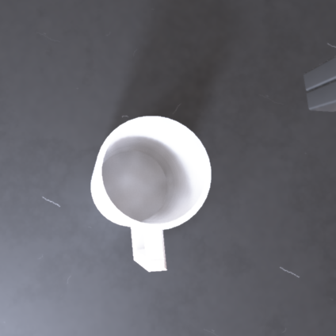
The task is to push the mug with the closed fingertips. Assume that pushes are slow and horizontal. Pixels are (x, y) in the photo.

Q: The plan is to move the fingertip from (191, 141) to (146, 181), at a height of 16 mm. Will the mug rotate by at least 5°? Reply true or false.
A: false
